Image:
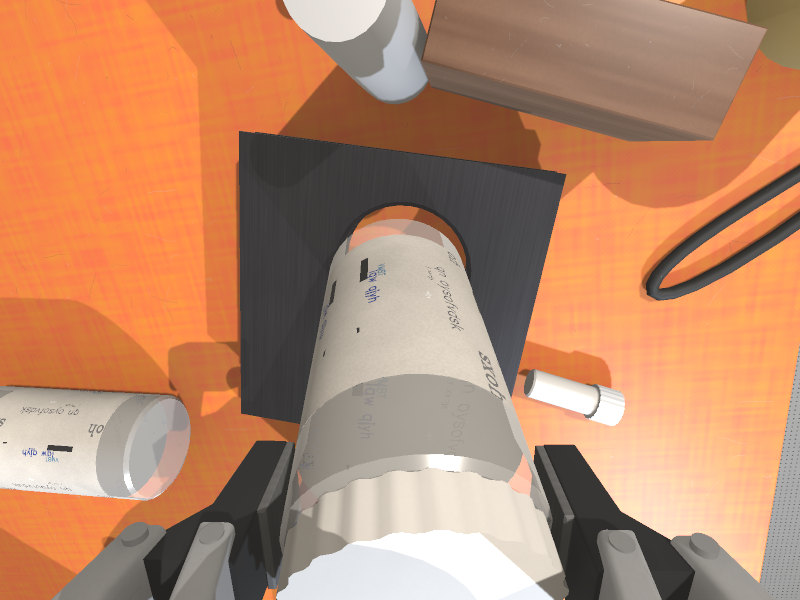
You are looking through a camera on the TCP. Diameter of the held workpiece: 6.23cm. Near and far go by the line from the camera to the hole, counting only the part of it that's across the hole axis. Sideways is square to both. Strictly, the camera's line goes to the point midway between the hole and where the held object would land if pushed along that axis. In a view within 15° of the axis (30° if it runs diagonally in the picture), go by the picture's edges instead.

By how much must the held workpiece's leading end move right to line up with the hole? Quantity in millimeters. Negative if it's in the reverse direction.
0.6
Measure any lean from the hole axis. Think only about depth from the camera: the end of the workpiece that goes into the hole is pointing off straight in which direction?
Toward the camera
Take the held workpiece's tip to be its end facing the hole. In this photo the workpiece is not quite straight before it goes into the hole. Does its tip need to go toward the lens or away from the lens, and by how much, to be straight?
Away from the lens, 9°
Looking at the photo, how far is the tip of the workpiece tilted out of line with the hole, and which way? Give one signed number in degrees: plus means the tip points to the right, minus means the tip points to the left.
-13°
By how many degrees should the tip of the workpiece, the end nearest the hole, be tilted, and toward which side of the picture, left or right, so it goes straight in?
13° to the right
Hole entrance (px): x=401, y=271
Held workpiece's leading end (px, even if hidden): x=396, y=280
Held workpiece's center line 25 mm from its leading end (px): x=399, y=309
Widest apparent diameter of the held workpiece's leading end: 125 px
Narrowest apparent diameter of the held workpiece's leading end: 108 px
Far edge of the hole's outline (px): x=379, y=326
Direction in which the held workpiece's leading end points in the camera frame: [-0.04, -0.53, 0.84]
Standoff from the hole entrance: 13.7 mm
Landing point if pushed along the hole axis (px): x=400, y=271
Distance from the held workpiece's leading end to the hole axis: 0.7 mm
